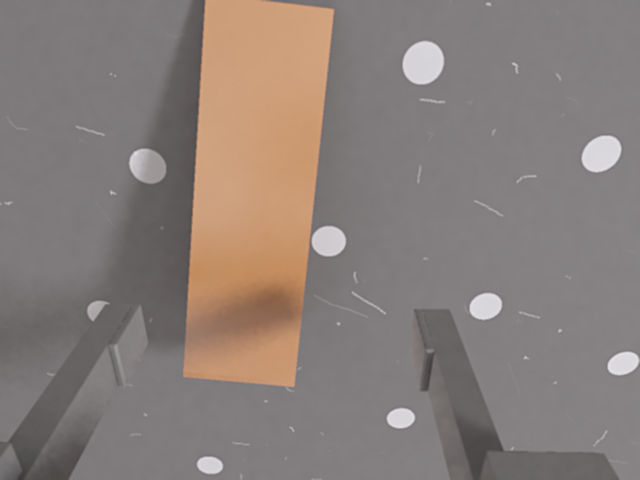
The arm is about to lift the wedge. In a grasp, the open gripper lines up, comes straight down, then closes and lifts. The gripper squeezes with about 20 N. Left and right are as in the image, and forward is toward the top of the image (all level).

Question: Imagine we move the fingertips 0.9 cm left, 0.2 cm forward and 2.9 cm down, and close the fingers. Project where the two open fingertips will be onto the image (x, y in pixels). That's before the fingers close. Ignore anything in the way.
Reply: [146, 254] and [362, 257]

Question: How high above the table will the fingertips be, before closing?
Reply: 2.0 cm

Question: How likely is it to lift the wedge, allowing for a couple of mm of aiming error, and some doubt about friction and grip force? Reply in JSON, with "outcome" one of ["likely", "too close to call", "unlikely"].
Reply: {"outcome": "likely"}

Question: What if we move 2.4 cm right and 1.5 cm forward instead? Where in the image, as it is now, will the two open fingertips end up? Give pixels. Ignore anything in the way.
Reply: [245, 267] and [531, 271]

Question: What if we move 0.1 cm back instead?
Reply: [145, 327] and [411, 331]

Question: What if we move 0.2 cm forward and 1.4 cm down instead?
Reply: [163, 282] and [403, 286]

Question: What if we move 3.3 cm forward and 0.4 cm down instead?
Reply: [123, 178] and [423, 182]

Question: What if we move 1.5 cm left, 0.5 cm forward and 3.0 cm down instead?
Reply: [125, 239] and [342, 242]

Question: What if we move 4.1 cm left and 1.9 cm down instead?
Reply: [12, 278] and [241, 281]

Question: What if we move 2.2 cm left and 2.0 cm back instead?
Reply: [67, 387] and [312, 391]
